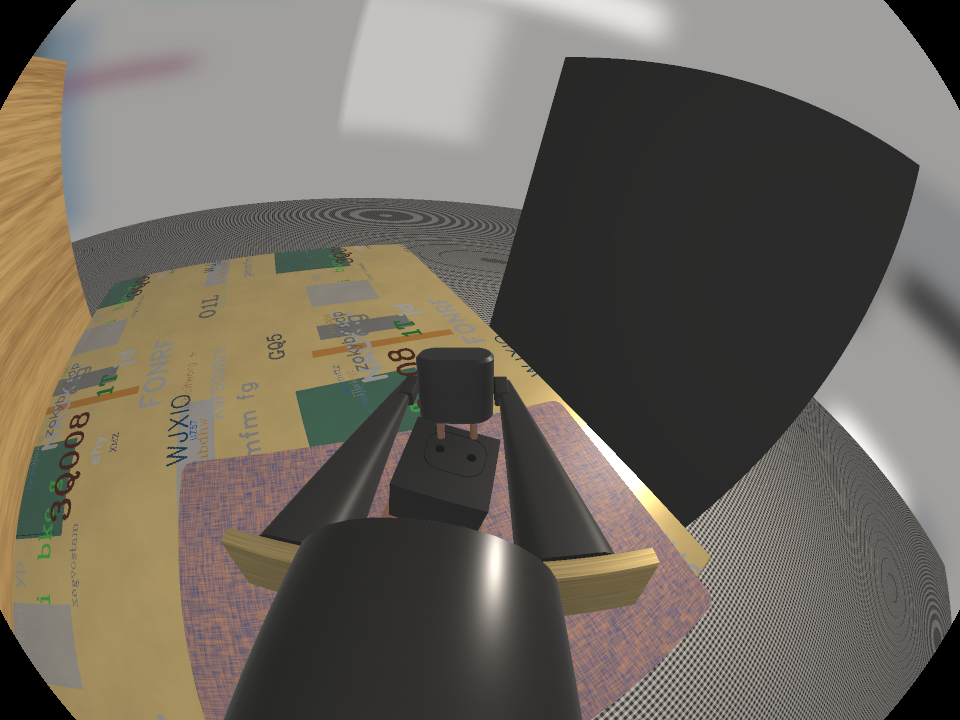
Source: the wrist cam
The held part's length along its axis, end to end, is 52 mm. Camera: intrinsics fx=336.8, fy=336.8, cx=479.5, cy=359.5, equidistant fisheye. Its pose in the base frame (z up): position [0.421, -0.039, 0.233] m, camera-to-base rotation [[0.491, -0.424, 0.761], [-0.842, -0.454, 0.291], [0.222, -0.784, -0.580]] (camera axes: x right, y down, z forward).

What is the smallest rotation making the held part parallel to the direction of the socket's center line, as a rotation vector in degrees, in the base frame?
[19, -8, 0]
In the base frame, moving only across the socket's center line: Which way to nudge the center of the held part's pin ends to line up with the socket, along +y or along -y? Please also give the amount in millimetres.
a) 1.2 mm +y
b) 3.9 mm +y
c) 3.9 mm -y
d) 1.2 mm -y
c
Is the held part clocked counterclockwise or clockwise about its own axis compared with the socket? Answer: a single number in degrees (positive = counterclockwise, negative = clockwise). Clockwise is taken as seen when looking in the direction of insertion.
8
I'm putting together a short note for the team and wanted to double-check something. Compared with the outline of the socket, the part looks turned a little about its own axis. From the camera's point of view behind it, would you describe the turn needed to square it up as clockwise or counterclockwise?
Clockwise
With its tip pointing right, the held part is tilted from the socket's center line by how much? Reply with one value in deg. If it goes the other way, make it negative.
15
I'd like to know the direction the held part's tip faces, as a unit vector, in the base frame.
[-0.14, -0.33, -0.93]
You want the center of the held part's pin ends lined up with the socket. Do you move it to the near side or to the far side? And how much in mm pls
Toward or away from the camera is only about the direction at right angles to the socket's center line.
near side, 7.3 mm
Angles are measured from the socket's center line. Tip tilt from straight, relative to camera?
15° toward the camera.
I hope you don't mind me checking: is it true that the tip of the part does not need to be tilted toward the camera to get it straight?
Yes
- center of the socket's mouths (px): [455, 453]
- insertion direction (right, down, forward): [-0.22, 0.78, 0.58]
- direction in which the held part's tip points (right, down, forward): [0.00, 0.94, 0.34]
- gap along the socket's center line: 5.2 mm
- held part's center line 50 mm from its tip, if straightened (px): [475, 372]
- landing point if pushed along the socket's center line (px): [456, 443]
